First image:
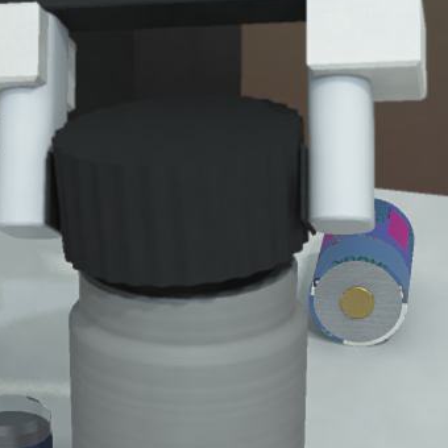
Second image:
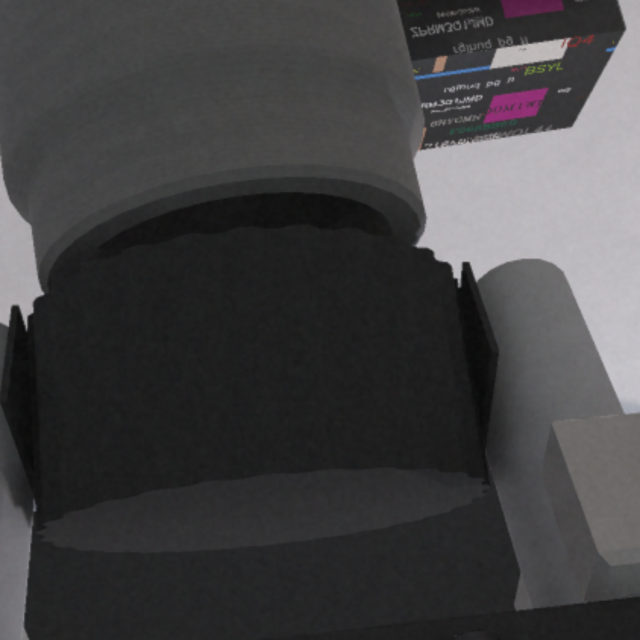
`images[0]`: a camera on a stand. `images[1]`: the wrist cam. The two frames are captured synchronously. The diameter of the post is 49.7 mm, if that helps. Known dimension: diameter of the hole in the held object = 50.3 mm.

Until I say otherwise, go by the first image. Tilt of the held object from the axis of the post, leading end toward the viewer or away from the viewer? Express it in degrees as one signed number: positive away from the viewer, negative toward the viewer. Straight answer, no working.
-1
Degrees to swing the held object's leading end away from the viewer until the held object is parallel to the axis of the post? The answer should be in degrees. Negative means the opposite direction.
1
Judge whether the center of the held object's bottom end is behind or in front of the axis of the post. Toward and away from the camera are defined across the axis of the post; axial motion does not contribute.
In front
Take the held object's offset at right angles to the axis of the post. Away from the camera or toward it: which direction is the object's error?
Toward the camera.
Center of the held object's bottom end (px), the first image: [185, 241]
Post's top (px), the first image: [187, 259]
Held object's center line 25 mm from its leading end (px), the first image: [177, 134]
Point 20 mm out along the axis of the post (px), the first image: [187, 175]
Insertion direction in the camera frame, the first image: [0.02, 0.94, 0.35]
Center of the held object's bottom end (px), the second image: [246, 315]
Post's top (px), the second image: [237, 267]
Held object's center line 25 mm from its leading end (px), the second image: [265, 505]
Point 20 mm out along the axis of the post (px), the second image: [264, 416]
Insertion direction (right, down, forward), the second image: [-0.18, -0.95, 0.25]
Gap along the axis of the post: 5.5 mm
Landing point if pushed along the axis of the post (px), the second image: [239, 276]
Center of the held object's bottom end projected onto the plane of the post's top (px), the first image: [185, 264]
